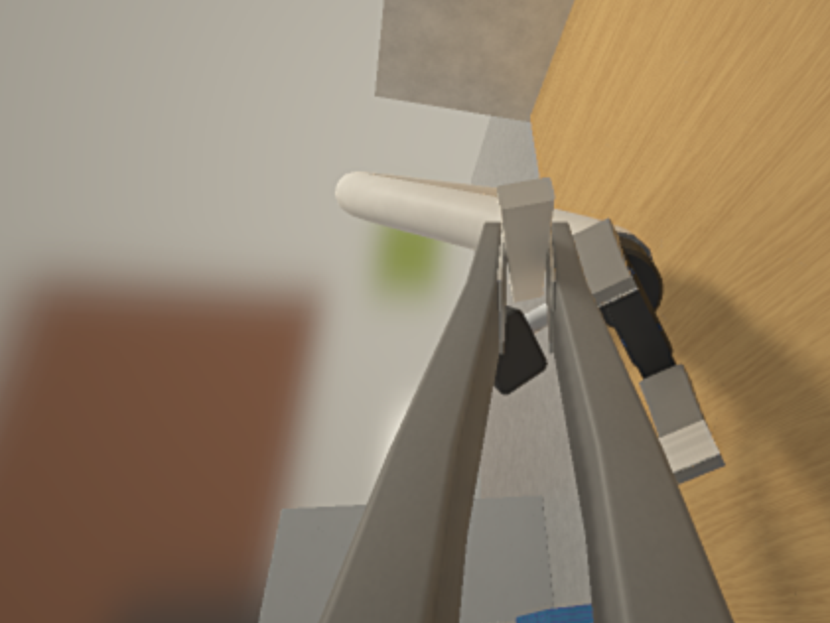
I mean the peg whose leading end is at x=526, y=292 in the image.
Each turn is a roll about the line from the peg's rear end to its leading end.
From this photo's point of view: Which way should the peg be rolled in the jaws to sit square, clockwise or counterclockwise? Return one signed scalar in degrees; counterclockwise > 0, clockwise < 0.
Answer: -11
